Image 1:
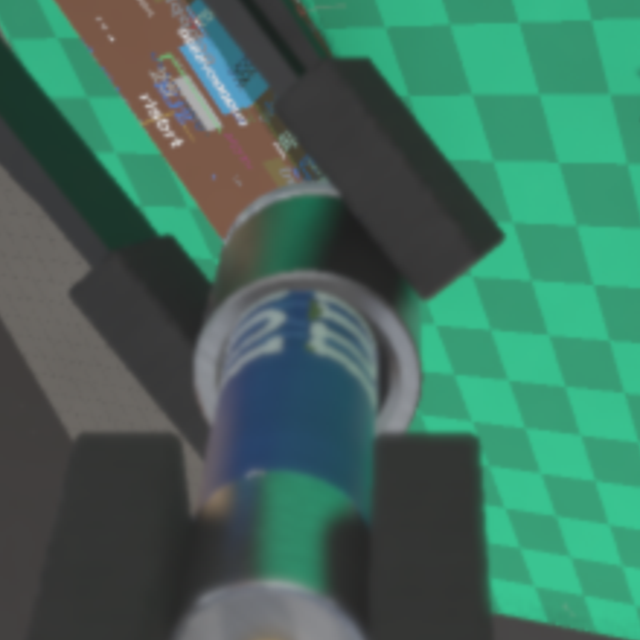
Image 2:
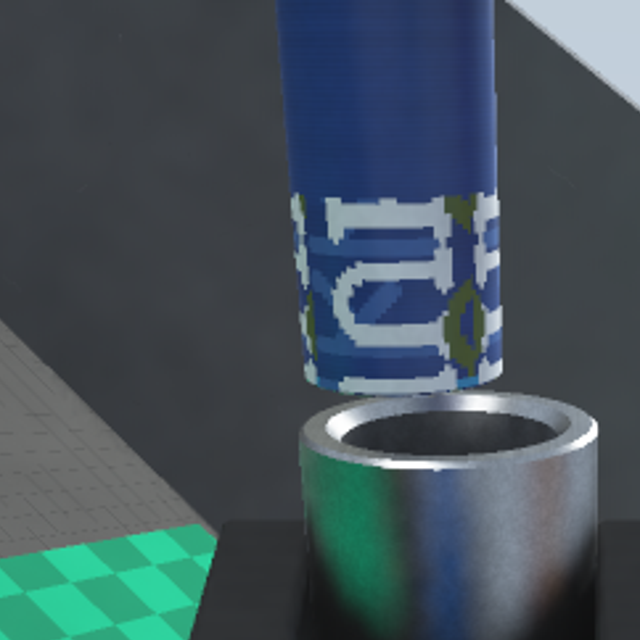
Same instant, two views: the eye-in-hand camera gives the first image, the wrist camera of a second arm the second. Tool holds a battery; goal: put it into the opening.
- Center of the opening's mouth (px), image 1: (308, 381)
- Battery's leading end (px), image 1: (302, 358)
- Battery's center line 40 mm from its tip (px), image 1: (277, 590)
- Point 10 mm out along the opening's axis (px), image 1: (303, 428)
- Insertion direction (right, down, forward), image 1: [-0.02, -0.55, 0.83]
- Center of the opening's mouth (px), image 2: (449, 423)
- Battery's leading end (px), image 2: (404, 376)
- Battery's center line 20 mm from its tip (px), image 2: (389, 83)
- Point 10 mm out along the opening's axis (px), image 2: (444, 290)
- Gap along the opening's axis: 0.004 m
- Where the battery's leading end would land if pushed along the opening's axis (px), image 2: (407, 435)
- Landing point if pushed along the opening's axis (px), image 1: (304, 339)
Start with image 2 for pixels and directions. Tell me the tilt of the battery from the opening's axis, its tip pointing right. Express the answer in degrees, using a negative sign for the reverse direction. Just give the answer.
0
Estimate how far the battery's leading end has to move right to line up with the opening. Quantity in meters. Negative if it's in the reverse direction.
0.003
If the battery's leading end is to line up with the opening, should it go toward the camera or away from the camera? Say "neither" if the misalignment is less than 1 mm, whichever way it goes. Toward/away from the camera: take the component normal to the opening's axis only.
Away
